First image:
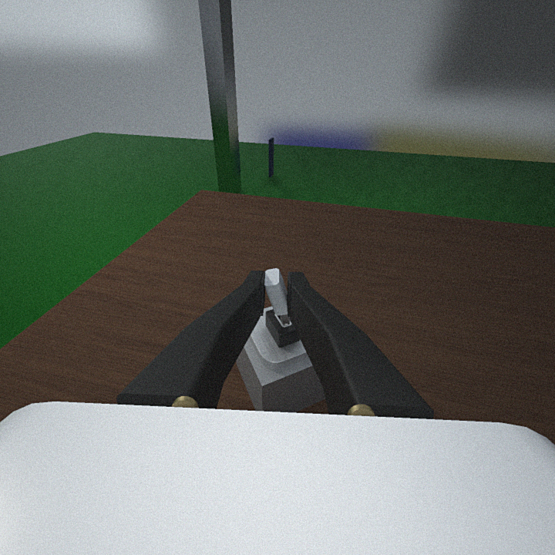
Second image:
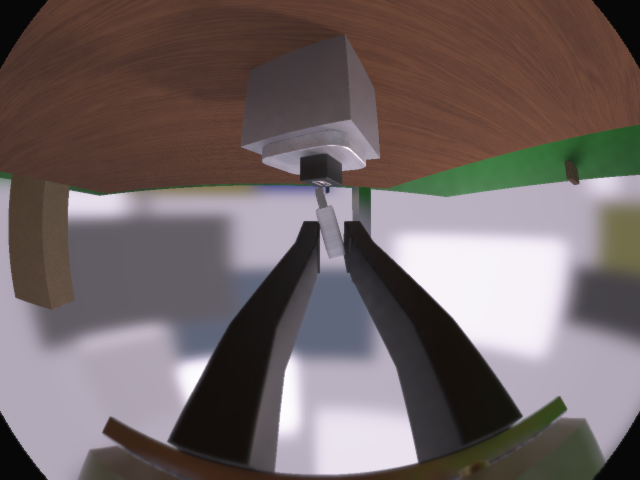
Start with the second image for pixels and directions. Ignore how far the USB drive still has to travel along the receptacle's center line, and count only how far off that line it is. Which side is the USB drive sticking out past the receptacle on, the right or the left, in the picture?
left
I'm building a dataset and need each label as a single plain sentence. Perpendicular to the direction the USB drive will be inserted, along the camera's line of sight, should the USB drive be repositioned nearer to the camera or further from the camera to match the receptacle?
It should be repositioned further from the camera.
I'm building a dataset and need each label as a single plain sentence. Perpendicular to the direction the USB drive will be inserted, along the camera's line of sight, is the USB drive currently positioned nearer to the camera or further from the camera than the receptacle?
It is positioned nearer to the camera.
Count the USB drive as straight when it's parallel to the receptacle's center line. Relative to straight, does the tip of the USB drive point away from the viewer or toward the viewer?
away
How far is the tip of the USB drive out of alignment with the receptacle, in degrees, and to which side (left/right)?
15 degrees, left
